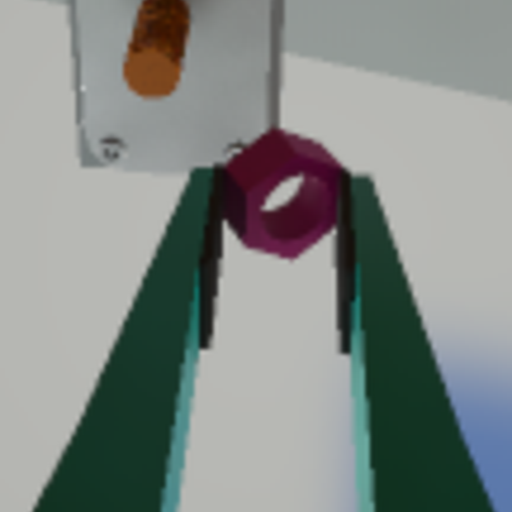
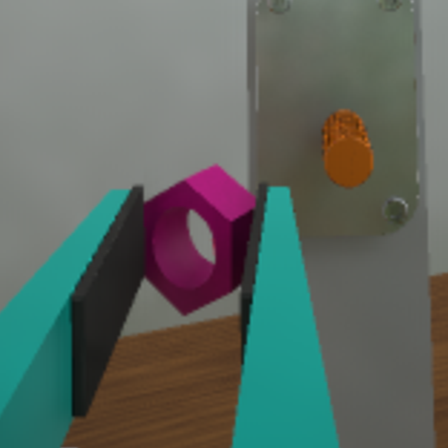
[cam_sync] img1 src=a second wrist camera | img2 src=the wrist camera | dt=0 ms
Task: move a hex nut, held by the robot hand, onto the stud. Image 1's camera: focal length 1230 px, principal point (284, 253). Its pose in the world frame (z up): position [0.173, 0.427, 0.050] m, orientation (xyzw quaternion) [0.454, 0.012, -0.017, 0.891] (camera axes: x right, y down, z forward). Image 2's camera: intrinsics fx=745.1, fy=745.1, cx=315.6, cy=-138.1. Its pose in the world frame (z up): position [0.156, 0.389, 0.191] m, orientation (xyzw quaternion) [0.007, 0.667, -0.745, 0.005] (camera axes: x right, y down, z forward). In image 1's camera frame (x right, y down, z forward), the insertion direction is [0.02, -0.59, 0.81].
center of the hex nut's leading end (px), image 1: (270, 179)
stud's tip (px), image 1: (151, 74)
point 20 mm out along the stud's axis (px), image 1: (137, 135)
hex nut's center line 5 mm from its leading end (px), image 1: (285, 196)
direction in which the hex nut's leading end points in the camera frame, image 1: [-0.44, -0.54, 0.72]
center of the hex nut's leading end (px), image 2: (217, 226)
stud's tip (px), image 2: (348, 162)
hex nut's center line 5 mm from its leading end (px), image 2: (198, 238)
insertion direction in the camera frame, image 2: [0.00, 0.11, 0.99]
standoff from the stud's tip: 31.5 mm
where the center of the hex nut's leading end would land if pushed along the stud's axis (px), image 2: (238, 165)
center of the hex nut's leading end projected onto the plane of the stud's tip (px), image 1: (276, 79)
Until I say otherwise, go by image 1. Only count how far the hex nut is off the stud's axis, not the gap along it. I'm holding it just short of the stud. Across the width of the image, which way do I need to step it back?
To the left.
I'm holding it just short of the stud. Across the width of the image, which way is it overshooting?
To the right.
